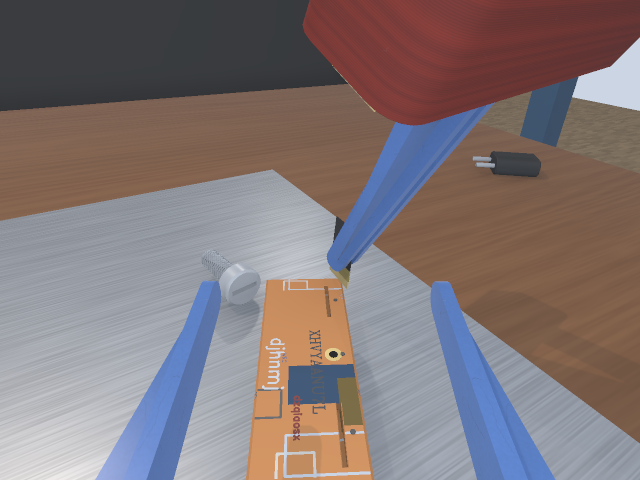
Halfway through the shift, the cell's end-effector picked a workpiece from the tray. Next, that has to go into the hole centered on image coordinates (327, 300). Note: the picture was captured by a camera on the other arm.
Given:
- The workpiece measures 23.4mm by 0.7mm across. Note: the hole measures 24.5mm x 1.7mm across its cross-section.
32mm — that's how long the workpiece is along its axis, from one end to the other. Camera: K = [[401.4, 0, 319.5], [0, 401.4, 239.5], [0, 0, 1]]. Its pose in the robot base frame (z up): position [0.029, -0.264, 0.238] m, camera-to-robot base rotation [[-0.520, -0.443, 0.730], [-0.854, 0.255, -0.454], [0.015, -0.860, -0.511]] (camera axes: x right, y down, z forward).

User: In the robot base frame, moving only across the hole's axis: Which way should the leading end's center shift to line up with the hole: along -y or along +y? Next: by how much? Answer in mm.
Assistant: 13.2 mm +y
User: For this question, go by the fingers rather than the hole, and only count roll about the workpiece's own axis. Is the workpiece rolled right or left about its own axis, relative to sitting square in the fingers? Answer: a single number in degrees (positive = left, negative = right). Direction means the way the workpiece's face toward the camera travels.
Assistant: +19.2
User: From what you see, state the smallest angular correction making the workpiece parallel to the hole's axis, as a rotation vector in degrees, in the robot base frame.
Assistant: [-9, -5, 0]
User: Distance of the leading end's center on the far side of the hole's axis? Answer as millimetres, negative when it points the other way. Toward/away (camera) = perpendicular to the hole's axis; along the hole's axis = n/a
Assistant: +15.9
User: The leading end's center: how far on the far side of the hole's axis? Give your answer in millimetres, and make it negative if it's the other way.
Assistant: +15.9
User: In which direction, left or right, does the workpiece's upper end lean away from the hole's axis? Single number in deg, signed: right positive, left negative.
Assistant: +4.8
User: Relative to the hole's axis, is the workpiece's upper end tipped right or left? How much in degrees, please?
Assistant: 4.8° right
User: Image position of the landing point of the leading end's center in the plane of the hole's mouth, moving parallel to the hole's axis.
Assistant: [338, 282]
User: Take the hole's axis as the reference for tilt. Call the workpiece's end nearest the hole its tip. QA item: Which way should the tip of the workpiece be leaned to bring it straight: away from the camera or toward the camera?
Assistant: The tip should be leaned 9.5° away from the camera.
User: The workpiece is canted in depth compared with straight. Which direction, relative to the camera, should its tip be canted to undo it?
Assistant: Away from the camera
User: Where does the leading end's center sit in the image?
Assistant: [338, 278]
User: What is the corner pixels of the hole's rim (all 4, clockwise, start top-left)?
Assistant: [324, 285], [327, 285], [331, 316], [327, 316]
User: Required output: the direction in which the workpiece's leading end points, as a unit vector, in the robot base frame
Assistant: [-0.09, 0.16, -0.98]
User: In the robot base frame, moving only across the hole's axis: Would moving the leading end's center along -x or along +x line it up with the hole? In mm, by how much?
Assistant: 10.3 mm -x
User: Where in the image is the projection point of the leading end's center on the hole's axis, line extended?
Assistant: [327, 296]
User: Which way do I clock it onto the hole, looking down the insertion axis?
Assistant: Clockwise
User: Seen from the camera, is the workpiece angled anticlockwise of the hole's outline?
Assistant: Yes
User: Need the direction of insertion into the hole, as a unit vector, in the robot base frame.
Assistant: [0.00, 0.00, -1.00]
